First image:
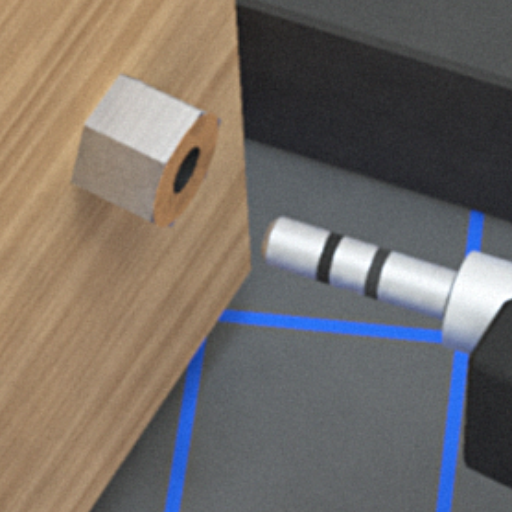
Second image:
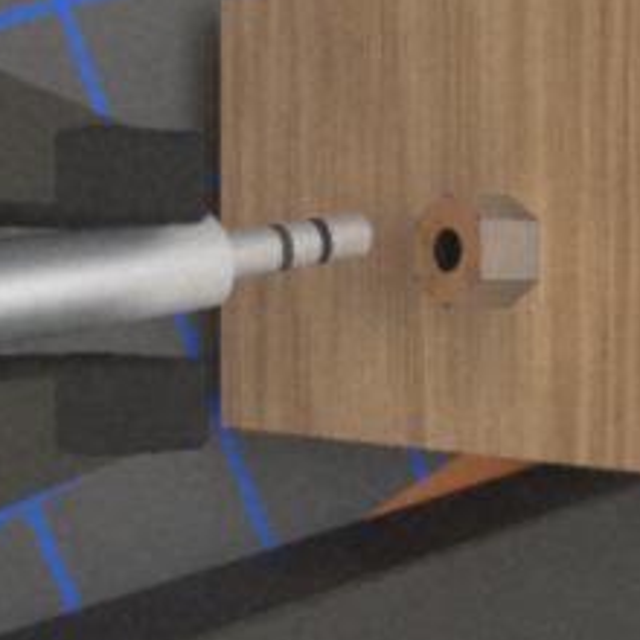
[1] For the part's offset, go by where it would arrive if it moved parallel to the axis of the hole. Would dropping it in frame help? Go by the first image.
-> No
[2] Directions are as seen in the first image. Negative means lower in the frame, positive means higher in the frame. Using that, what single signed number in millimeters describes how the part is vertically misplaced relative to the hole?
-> -1.8 mm
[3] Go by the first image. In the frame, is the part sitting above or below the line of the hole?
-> Below
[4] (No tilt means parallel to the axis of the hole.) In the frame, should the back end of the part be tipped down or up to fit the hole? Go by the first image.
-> down
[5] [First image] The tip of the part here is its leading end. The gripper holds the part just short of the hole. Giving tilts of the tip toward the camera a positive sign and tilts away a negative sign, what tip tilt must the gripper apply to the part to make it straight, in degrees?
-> -4°
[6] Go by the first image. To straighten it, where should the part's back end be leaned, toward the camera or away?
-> It should be leaned toward the camera.
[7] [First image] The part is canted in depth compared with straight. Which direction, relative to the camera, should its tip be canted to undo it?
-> Away from the camera
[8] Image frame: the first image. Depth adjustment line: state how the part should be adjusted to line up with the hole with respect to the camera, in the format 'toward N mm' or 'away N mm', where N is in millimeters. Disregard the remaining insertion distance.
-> toward 0.9 mm
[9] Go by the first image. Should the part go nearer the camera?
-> Yes
